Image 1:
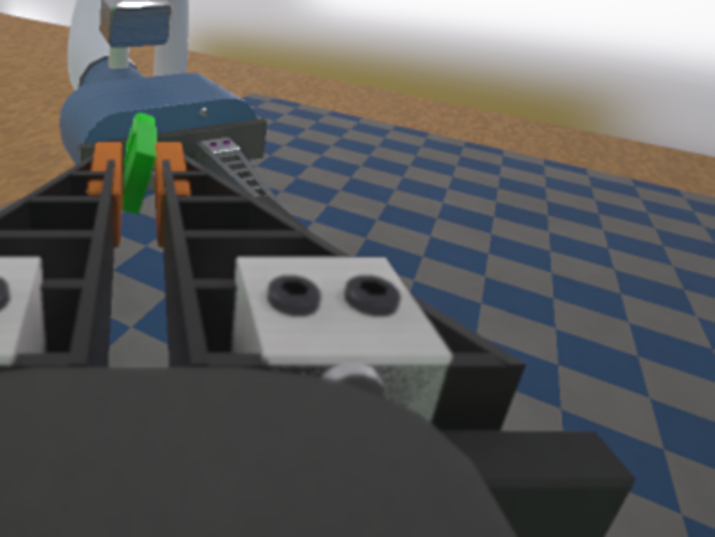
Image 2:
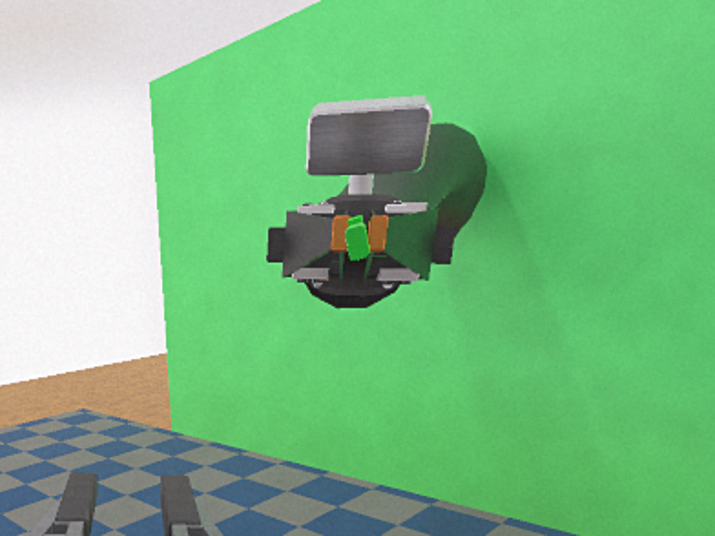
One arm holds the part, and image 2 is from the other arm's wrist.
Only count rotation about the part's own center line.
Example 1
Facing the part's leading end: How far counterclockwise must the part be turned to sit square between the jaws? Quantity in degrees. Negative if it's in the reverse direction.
-16
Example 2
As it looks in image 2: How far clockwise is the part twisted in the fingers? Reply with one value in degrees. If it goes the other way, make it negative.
-16
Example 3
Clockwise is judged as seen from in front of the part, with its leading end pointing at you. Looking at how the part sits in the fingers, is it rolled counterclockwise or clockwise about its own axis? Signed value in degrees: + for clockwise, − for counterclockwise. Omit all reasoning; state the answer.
-16
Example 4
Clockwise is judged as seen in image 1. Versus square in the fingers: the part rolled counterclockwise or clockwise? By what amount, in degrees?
Clockwise, 16°
